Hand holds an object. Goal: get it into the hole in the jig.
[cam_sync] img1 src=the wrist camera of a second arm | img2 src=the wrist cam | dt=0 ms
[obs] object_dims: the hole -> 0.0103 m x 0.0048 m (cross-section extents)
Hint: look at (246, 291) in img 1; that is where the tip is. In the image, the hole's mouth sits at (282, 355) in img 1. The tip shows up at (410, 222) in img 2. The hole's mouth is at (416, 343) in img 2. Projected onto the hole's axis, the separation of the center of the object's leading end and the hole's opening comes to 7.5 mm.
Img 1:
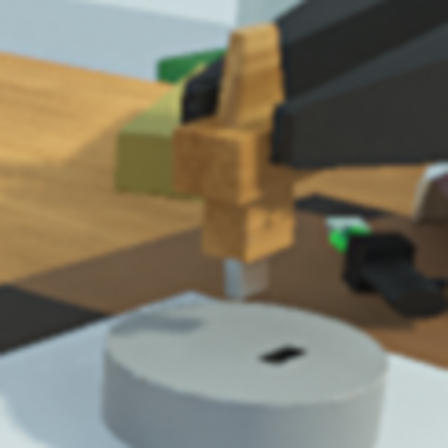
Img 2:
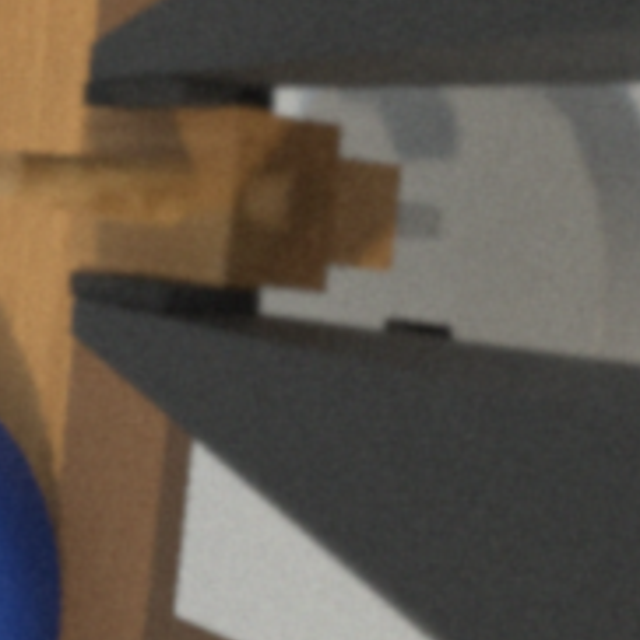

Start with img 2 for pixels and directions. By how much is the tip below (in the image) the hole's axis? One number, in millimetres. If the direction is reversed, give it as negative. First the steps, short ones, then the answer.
Tip at (410, 222), hole at (416, 343)
Gap along the axis ≈ 7.5 mm
Pushed straight in, it lands at (461, 225)
Its miss has a component of 118.9 px toward the top of the picture
Scale that way ≈ 9.8 px/mm
Offset = 118.9 / 9.8 = 12.1 mm
=> -12.1
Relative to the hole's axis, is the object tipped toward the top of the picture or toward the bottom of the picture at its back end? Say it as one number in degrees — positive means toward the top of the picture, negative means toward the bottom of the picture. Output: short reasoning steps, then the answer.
Tip at (410, 222)
30 mm back along its center line: (157, 192)
If it were straight, that would be at (168, 208)
The difference has a component of 16.7 px toward the top of the picture
At about 11.51 px/mm, that's 16.7 / 11.51 = 1.5 mm
Its back end leans asin(1.5 / 30) = 3° that way, so its tip points toward the bottom of the picture
=> 3
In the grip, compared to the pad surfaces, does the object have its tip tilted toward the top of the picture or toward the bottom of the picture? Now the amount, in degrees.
3° down
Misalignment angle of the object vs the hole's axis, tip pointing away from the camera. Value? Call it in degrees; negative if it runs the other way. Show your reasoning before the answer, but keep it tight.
Tip at (410, 222)
30 mm back along its center line: (157, 192)
If it were straight, that would be at (168, 208)
The difference has a component of 12.2 px further from the camera
At about 6.88 px/mm, that's 12.2 / 6.88 = 1.8 mm
Its back end leans asin(1.8 / 30) = 3° that way, so its tip points nearer to the camera
=> -3
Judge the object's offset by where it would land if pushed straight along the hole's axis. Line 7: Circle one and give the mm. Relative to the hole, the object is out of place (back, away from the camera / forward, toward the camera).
Forward, toward the camera, 6.0 mm
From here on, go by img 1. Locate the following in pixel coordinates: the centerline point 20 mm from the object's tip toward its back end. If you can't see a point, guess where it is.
(249, 182)
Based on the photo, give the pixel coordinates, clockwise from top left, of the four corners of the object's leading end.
(225, 296), (252, 283), (267, 287), (240, 299)
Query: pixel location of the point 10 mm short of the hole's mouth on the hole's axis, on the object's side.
(288, 301)
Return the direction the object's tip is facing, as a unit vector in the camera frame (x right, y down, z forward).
[0.03, 0.88, 0.47]
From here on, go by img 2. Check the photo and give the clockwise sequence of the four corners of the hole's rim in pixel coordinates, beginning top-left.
(383, 315), (454, 325), (450, 372), (379, 360)
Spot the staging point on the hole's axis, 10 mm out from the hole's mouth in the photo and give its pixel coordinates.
(347, 344)
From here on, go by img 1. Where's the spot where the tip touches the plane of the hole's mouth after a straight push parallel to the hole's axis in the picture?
(242, 330)
